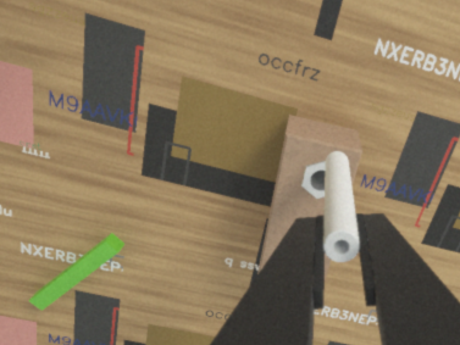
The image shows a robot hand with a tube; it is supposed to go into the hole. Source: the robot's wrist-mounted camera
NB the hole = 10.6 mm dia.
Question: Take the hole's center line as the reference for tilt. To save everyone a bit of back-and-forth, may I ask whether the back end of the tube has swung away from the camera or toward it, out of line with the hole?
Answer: Toward
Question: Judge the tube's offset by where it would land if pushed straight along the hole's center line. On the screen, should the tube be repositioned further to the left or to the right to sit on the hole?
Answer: It should be repositioned further to the left.
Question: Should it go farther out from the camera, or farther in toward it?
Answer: Farther out from the camera, 12.7 mm.
